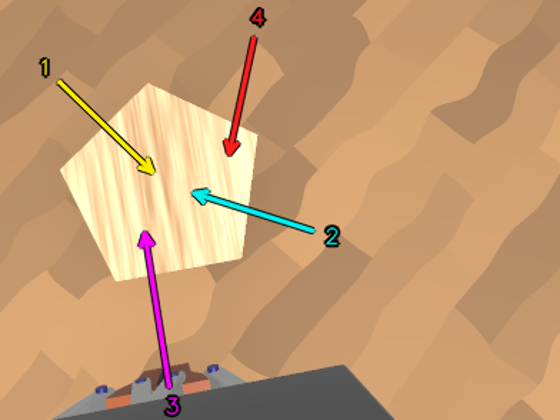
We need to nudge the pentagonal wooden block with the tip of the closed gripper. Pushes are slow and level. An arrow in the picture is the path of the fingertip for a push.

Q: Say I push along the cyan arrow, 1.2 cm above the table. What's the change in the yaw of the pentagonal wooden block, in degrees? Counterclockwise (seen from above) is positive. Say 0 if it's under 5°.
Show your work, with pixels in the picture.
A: The push goes from (312, 230) to (194, 193).
In the picture, it goes mostly left.
The center of mass is at (167, 186).
The push's line passes through the center of mass.
Pushing left, through the center of mass, slides it with almost no turn.
Answer: 0
